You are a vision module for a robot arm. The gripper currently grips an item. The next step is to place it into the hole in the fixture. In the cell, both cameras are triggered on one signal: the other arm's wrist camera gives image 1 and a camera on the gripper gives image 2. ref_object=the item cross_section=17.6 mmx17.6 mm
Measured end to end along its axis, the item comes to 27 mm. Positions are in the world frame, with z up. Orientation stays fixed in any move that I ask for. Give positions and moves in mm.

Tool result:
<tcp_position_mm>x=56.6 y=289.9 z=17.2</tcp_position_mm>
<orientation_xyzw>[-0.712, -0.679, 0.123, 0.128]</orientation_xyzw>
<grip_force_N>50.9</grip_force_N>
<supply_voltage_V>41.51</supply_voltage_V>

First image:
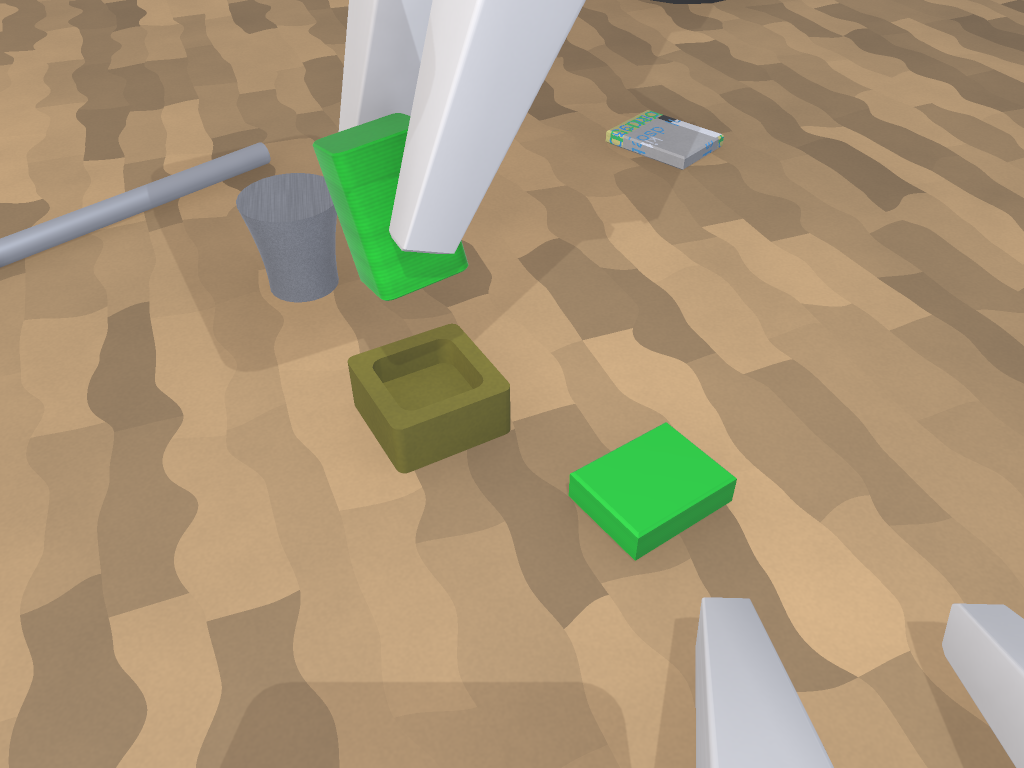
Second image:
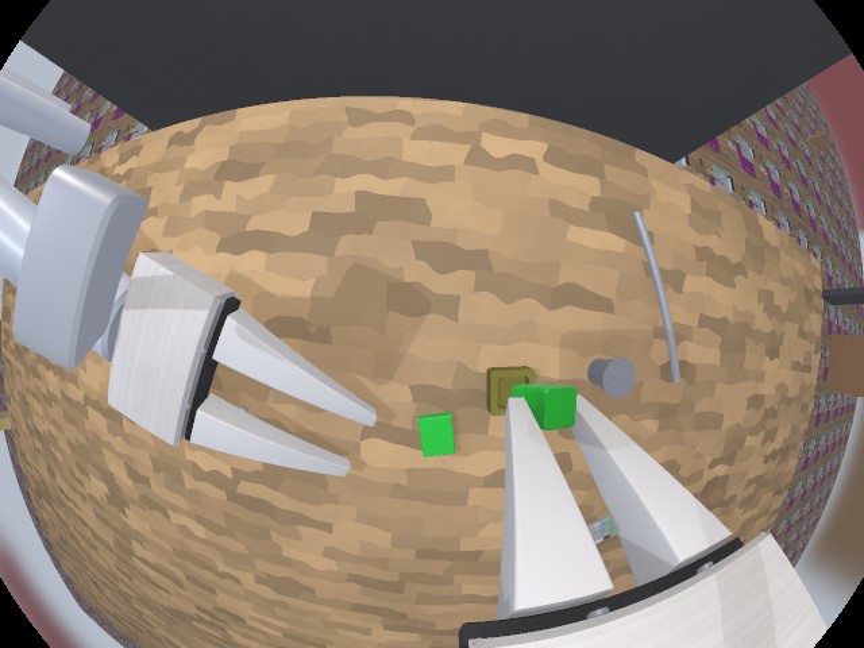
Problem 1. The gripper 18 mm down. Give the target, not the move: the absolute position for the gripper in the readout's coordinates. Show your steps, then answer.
Now at x=56.6 y=289.9 z=17.2
Move by x=0.0 y=0.0 z=-18.0
x: 56.6 + 0.0 = 56.6
y: 289.9 + 0.0 = 289.9
z: 17.2 - 18.0 = -0.8
Final answer: x=56.6 y=289.9 z=-0.8
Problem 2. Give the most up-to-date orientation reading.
[-0.712, -0.679, 0.123, 0.128]
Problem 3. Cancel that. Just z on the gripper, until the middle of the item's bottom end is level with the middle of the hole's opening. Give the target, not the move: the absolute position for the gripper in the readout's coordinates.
x=56.6 y=289.9 z=-7.6
